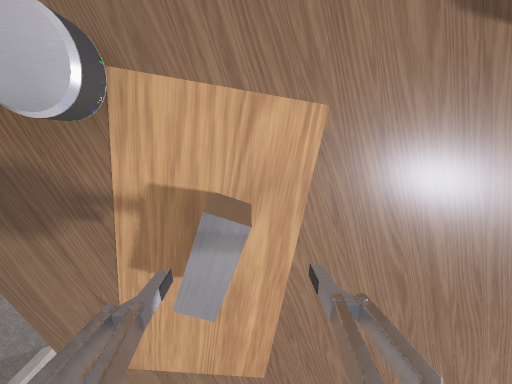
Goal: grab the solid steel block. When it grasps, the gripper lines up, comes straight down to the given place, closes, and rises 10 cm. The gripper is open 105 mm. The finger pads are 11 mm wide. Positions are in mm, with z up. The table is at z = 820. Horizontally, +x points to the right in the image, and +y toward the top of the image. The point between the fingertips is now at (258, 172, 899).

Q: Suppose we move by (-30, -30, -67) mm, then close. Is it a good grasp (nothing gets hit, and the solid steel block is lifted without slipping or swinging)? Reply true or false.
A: false
